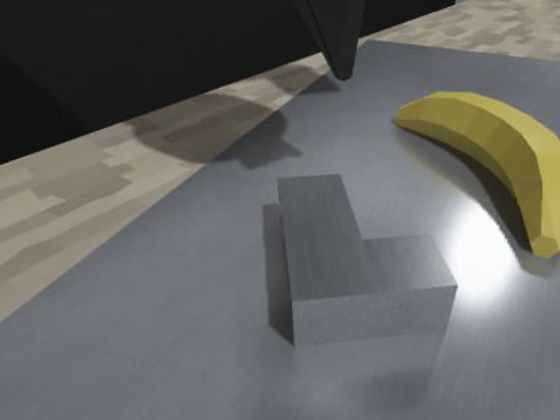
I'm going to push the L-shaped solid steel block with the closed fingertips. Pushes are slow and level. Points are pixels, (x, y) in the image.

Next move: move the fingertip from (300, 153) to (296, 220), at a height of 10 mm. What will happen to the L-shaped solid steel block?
It slides, and turns counterclockwise by about 15° (seen from above).

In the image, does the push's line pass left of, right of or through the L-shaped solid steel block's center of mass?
Left of it

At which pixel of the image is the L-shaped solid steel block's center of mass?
(340, 256)

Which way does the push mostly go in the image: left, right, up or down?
down
